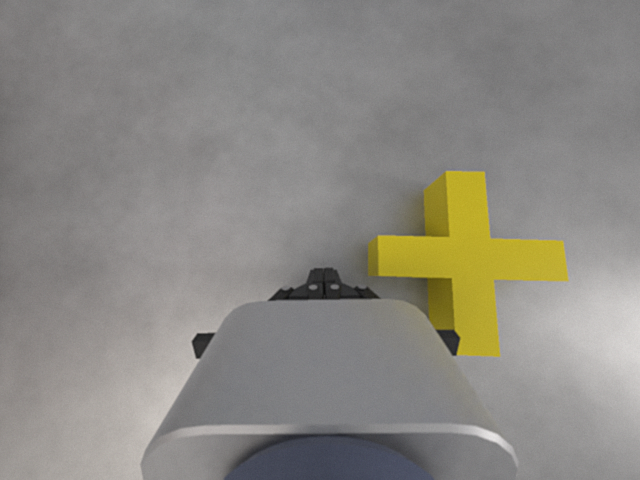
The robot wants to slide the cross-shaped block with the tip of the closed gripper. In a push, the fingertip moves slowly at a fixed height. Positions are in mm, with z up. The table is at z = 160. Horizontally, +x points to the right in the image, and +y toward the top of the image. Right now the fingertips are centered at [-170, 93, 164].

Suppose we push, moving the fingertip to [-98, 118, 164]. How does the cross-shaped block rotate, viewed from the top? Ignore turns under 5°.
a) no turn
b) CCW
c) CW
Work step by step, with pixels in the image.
The push goes from [323, 277] to [428, 239].
In the image, it goes mostly right.
The center of mass is at [455, 259]. Projected to the push's height, it's at [446, 261].
The push's line passes above the center of mass.
Pushing right, above the center of mass, turns it clockwise.
Answer: c
